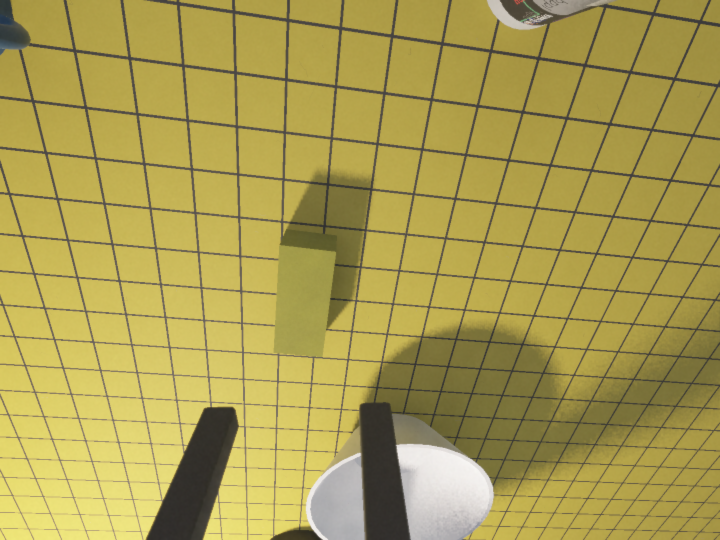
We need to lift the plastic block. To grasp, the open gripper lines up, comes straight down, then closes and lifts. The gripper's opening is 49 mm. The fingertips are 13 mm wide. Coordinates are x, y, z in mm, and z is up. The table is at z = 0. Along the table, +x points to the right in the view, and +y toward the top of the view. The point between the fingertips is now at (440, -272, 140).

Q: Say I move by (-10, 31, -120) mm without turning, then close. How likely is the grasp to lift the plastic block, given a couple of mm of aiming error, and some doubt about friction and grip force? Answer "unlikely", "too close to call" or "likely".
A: too close to call

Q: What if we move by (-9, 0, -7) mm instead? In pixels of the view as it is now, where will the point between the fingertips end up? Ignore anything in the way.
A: (279, 401)

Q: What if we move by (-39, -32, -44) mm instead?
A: (242, 393)

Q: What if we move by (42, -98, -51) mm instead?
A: (382, 455)

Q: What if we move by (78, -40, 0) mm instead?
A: (473, 469)
